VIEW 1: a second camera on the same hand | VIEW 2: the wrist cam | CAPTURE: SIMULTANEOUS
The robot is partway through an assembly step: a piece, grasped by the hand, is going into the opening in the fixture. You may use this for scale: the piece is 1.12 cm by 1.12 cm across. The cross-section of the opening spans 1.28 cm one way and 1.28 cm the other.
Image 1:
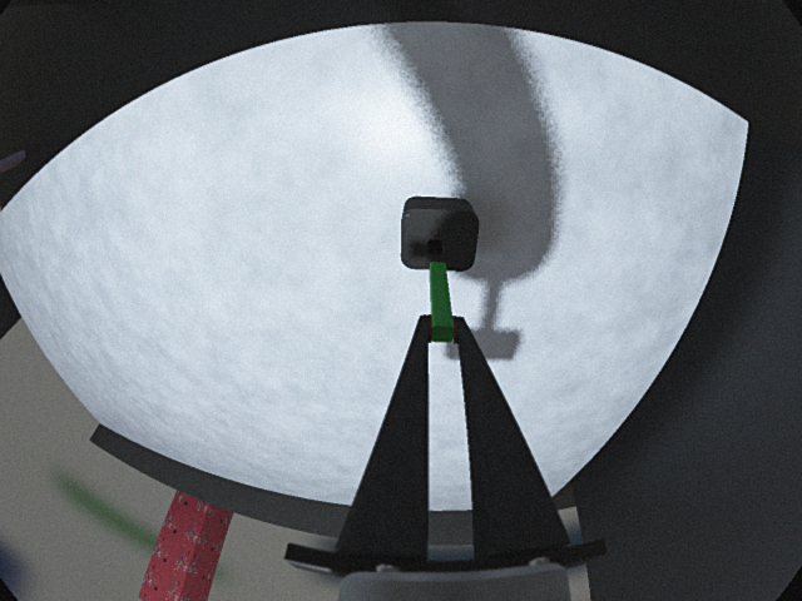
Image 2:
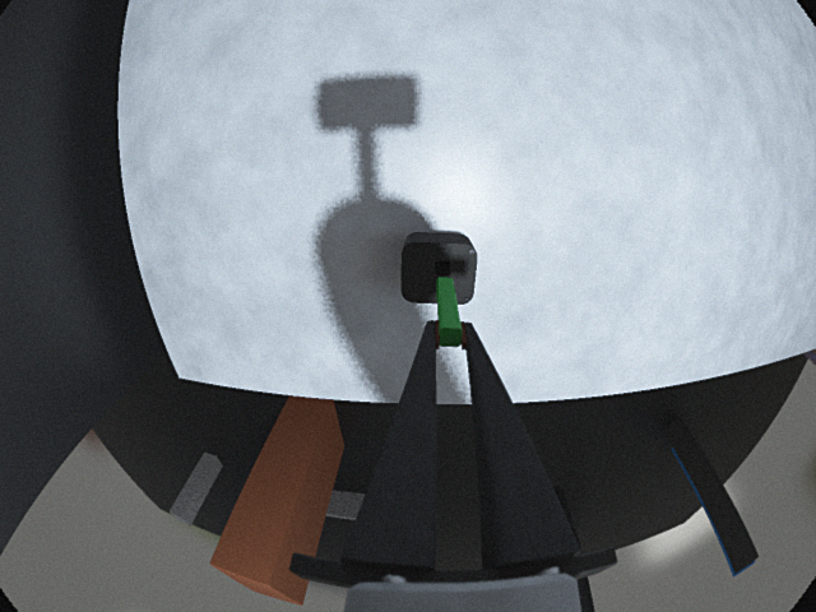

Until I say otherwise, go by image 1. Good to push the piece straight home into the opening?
Yes. It's lined up and straight, so guide it straight in.
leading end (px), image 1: (437, 269)
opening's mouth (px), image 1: (435, 247)
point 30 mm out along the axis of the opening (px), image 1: (437, 265)
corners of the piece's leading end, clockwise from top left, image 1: (429, 261), (446, 262), (444, 276), (429, 275)
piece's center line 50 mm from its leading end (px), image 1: (440, 311)
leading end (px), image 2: (444, 284)
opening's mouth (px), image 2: (442, 268)
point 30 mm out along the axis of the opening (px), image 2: (444, 281)
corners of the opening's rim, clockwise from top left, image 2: (434, 260), (450, 261), (449, 276), (434, 275)
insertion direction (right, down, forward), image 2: [0.07, -0.43, 0.90]
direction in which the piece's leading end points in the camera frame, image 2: [0.08, -0.43, 0.90]
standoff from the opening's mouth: 35.8 mm
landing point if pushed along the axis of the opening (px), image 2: (442, 268)
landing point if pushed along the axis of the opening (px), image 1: (435, 247)

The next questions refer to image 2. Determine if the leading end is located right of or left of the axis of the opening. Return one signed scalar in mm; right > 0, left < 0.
0.0
